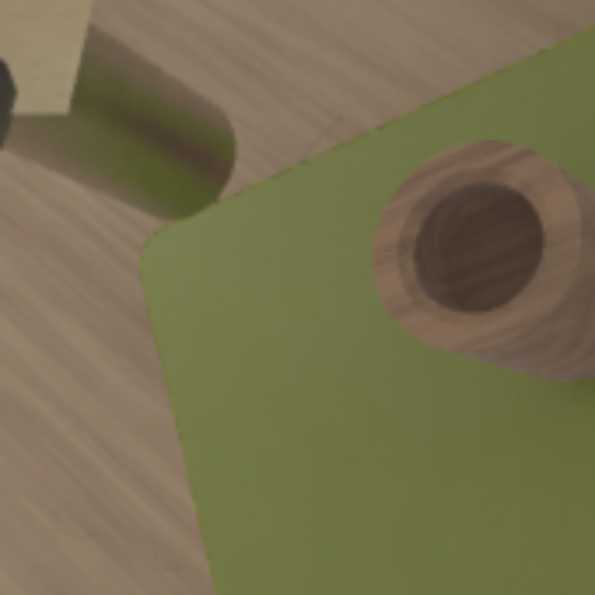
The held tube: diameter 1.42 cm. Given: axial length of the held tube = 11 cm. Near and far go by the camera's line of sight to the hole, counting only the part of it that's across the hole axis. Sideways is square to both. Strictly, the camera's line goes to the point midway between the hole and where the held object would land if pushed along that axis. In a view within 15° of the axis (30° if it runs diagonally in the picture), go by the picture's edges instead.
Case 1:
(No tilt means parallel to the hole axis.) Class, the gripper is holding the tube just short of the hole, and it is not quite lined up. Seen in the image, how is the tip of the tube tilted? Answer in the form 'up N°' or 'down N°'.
down 3°
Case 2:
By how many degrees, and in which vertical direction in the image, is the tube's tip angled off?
3° down
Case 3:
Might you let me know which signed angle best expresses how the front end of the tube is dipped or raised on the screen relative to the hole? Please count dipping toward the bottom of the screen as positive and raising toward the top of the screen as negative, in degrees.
+3°
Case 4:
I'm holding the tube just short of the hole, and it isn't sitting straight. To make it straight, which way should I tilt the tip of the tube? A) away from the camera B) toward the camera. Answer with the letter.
B
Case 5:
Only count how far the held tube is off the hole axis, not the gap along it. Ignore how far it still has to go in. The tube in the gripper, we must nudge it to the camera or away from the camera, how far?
To the camera, 26.4 mm.
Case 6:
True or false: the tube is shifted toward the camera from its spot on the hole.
False
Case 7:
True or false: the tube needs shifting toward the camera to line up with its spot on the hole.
True
